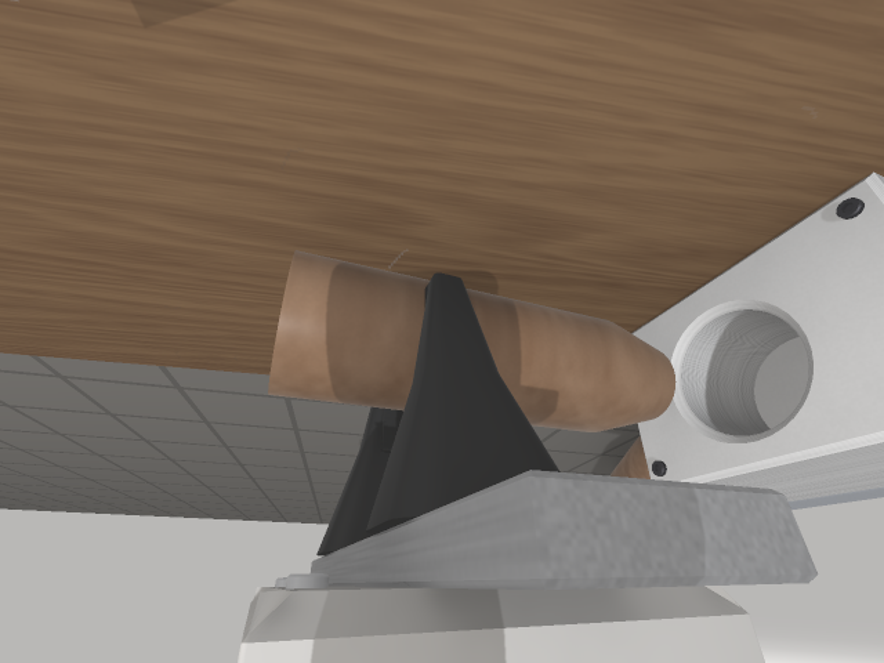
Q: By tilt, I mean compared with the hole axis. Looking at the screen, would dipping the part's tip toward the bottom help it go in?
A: Yes

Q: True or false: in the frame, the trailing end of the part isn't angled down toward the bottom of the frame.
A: False

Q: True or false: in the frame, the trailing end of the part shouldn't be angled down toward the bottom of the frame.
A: True

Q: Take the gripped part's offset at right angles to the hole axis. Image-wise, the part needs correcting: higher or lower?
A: Higher

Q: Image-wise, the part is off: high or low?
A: Low

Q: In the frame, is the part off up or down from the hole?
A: down

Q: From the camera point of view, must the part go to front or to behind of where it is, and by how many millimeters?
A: To front, 16.6 mm

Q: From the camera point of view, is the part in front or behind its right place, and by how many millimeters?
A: Behind, 16.6 mm
